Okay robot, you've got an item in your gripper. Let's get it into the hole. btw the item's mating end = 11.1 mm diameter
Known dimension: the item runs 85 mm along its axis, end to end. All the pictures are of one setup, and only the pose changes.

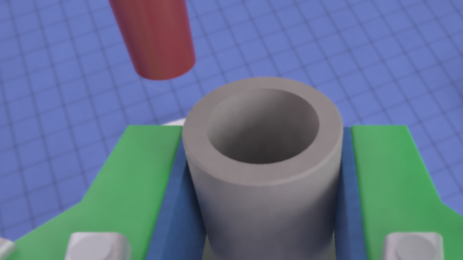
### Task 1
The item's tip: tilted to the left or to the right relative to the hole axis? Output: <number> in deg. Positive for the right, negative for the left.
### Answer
1
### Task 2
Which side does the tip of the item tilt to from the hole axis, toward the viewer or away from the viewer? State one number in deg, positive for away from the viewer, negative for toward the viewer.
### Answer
0
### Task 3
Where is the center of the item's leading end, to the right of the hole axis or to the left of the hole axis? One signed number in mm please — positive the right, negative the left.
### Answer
-12

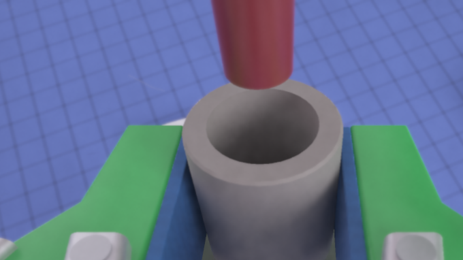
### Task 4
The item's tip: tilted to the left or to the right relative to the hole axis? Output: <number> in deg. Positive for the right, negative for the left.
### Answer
0
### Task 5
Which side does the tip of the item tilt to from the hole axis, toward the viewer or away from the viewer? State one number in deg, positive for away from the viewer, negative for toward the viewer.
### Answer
0
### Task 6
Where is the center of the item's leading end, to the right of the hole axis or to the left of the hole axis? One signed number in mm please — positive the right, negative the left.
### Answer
0

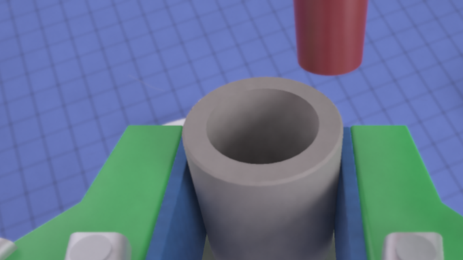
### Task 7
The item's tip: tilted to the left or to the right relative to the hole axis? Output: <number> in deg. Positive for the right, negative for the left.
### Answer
2
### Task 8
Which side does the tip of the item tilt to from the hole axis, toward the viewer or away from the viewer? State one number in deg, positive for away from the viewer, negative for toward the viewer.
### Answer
-5
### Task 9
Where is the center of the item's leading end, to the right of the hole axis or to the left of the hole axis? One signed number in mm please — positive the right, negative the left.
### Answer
9
